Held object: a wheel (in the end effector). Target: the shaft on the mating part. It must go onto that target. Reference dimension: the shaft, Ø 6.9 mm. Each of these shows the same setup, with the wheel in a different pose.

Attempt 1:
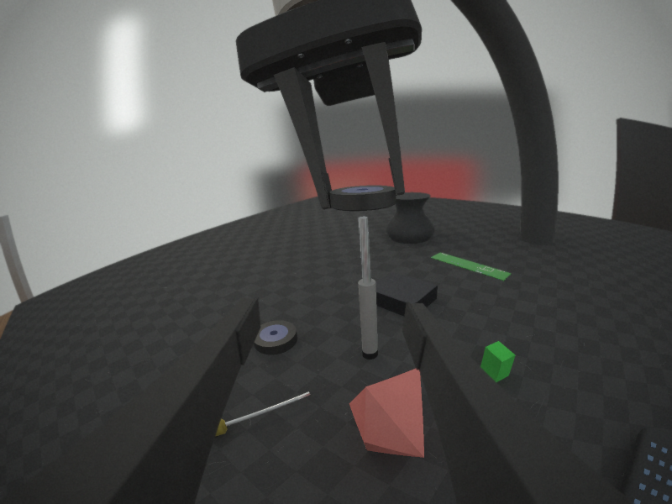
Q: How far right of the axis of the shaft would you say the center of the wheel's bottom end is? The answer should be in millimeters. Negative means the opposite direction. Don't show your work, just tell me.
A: 1.1
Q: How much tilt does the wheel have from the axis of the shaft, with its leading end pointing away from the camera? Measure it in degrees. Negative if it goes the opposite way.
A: -1

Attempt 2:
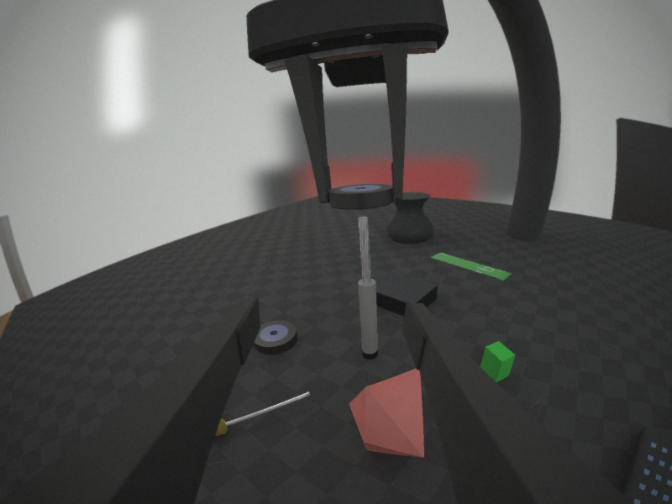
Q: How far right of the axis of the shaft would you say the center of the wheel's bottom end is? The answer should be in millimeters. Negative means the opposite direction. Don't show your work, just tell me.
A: -0.2
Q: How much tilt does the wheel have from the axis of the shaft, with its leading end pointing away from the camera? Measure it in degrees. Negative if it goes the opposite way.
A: 0

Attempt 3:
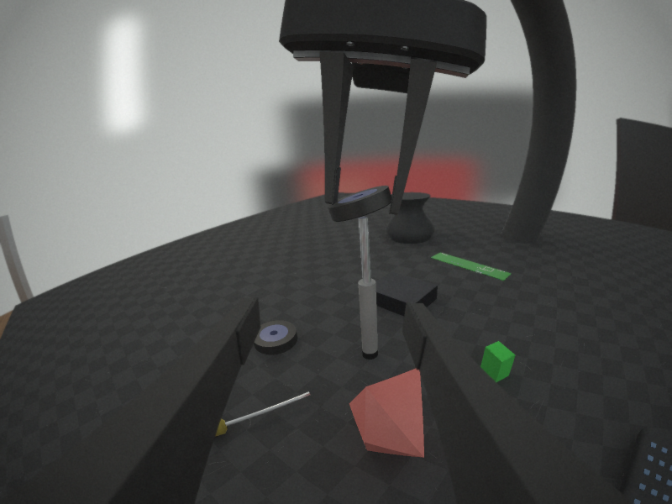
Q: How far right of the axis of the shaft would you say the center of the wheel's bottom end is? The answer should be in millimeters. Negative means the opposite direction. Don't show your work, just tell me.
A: 0.1
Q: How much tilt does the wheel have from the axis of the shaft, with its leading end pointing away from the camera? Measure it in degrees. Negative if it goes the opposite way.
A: -2

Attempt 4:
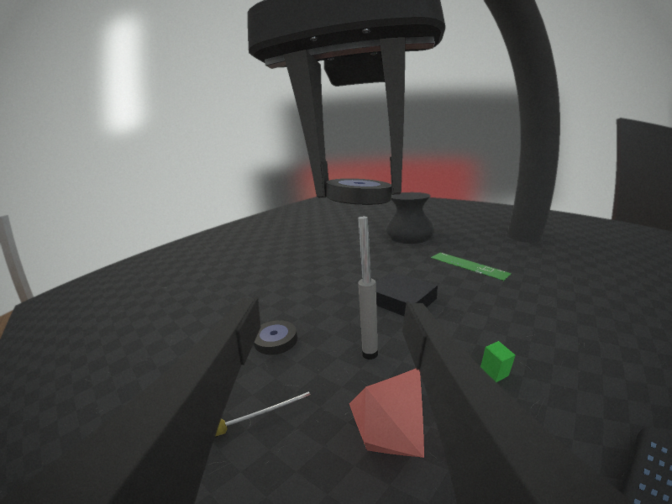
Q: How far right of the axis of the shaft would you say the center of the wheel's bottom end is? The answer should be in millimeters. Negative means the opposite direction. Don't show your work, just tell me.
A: -2.0
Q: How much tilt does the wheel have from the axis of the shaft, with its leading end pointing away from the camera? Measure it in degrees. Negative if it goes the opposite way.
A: 2

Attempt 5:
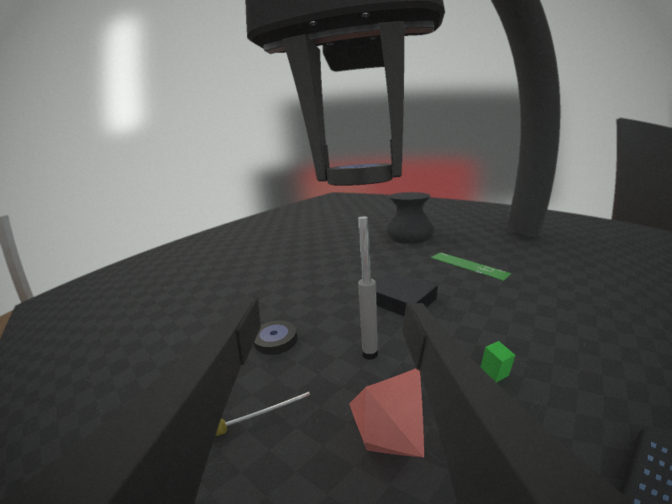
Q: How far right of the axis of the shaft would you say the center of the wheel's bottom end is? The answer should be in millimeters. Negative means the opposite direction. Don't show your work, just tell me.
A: 0.0
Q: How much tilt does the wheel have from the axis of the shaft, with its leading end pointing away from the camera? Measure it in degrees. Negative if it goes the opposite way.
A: 0

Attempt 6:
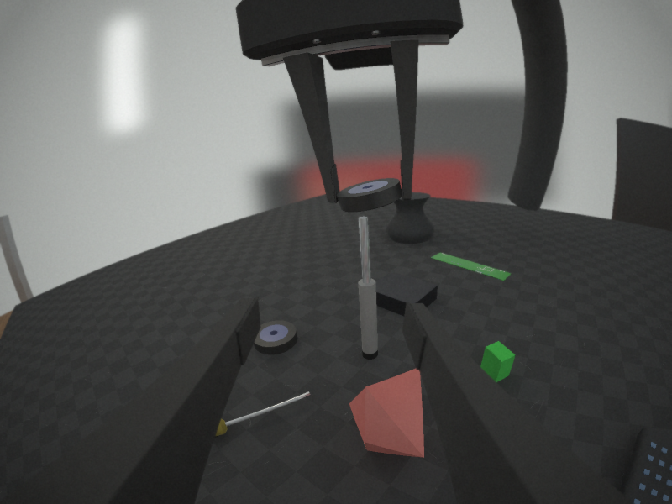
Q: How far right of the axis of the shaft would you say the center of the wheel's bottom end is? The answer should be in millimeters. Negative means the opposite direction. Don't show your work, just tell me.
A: 6.9
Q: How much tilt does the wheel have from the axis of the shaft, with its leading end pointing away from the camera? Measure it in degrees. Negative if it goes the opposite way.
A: 4
